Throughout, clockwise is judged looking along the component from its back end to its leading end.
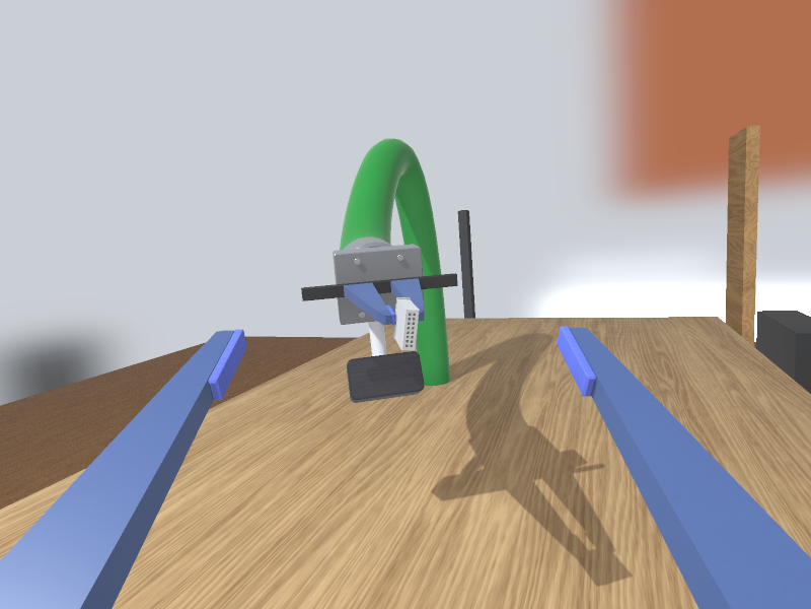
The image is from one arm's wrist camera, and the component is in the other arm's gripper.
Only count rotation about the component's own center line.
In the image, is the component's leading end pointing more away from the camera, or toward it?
Toward

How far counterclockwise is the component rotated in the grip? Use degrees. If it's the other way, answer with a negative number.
9.3
